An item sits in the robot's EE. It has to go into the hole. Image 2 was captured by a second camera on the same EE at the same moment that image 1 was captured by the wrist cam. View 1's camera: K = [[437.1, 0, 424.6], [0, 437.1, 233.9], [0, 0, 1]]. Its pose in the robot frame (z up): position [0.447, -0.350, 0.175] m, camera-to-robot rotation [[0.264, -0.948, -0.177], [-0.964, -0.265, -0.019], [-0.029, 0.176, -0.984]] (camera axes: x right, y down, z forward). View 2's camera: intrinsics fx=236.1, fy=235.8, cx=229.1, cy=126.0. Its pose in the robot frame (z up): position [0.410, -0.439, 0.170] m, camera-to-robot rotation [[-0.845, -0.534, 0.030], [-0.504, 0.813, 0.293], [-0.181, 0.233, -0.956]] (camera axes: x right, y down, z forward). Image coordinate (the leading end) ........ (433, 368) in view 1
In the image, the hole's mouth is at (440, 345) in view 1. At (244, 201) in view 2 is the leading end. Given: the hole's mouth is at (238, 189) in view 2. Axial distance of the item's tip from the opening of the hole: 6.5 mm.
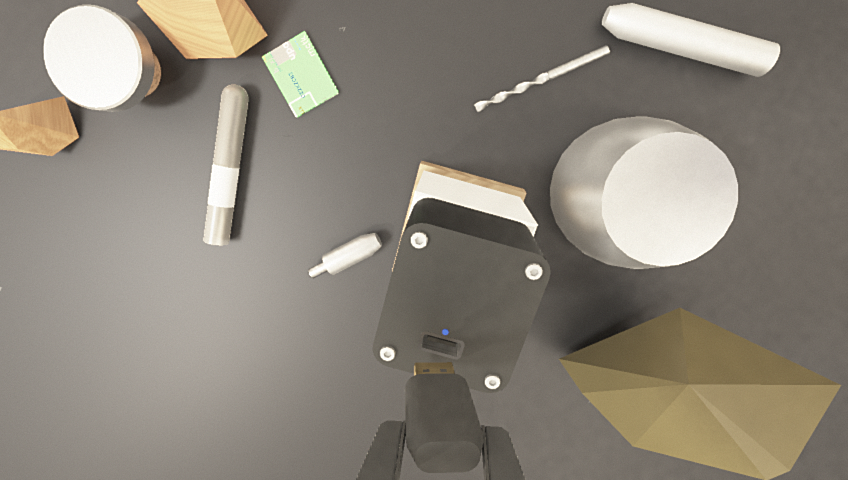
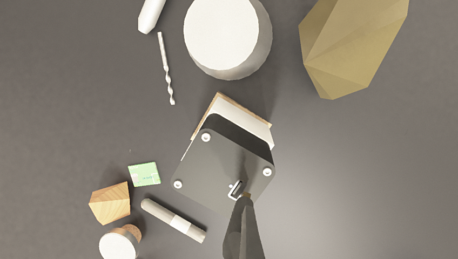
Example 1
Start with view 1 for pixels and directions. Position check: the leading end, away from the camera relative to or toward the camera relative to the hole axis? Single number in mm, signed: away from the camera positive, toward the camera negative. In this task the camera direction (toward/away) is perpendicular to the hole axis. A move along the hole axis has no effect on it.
+4.6
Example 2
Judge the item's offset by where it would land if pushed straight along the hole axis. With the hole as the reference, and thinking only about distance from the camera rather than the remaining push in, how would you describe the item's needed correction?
Closer to the camera
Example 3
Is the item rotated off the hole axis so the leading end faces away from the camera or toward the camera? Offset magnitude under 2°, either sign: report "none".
Away
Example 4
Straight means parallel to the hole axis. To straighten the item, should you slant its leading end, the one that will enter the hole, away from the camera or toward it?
toward
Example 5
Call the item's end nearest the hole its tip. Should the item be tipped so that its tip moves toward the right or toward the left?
Its tip should move toward the right.
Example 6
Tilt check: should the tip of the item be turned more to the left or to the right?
right
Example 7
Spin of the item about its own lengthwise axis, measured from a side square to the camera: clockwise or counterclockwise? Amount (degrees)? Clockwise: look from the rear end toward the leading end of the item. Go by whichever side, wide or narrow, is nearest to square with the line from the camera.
Clockwise, 10°
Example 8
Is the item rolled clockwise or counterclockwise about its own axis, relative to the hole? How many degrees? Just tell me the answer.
Counterclockwise, 14°
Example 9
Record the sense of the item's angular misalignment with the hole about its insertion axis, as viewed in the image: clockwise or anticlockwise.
anticlockwise
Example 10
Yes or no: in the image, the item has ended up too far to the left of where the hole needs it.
Yes
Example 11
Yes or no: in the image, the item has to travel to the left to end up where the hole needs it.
No
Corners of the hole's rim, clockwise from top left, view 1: (424, 333), (461, 343), (457, 356), (420, 346)
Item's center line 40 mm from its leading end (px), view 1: (446, 451)
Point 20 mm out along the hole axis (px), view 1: (438, 383)
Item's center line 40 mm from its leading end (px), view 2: (234, 244)
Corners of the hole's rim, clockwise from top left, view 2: (240, 180), (247, 184), (236, 199), (229, 195)
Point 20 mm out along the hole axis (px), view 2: (237, 210)
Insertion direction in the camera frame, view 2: [0.06, -0.30, 0.95]
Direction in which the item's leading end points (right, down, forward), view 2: [0.16, -0.15, 0.98]
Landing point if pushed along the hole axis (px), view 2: (244, 194)
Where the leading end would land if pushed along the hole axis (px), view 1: (434, 356)
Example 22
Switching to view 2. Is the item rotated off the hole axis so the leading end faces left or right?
Right
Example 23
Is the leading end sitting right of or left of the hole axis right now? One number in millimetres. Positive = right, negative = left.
+3.8
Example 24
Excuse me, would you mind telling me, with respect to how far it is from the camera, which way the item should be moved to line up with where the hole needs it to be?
Nearer the camera
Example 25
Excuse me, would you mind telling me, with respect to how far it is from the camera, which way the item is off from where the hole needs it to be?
Too far from the camera
